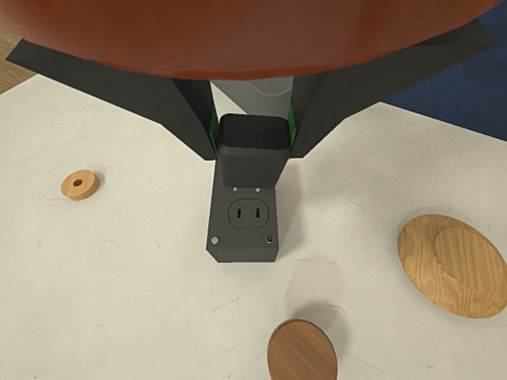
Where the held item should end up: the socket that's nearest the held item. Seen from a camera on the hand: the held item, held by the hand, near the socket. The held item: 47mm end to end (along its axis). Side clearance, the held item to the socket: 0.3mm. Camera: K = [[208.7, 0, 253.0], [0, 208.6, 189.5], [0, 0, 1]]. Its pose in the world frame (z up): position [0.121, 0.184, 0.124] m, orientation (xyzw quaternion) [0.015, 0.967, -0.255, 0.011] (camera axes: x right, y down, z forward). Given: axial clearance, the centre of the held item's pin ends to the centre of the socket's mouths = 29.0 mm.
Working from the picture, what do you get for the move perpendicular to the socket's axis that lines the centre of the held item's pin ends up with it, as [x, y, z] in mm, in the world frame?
[0.3, 3.9, 0.0]
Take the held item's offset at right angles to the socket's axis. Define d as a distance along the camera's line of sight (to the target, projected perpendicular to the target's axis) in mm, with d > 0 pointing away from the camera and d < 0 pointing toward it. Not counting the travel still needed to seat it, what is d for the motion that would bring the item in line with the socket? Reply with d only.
-3.9
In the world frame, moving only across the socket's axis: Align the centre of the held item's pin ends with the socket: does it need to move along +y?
Yes
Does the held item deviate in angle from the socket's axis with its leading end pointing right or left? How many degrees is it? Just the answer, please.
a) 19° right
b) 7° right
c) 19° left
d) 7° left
d
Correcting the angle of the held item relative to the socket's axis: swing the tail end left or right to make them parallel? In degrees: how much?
7° left
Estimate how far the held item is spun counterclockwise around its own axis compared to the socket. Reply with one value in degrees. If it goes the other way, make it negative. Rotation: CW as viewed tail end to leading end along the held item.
0
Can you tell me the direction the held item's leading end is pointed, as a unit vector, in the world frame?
[0.13, -0.10, -0.99]
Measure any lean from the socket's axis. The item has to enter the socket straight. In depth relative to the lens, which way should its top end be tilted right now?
Away from the lens
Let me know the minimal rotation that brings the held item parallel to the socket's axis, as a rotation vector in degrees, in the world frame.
[6, 7, 0]
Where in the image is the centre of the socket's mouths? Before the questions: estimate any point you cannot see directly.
x=248, y=213
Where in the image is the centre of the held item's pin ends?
x=246, y=186
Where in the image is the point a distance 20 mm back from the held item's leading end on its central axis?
x=249, y=168
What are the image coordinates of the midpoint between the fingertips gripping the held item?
x=253, y=146
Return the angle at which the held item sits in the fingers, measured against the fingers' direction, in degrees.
8
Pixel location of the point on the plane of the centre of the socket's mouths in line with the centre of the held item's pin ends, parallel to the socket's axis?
x=248, y=207
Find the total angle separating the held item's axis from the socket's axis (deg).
9
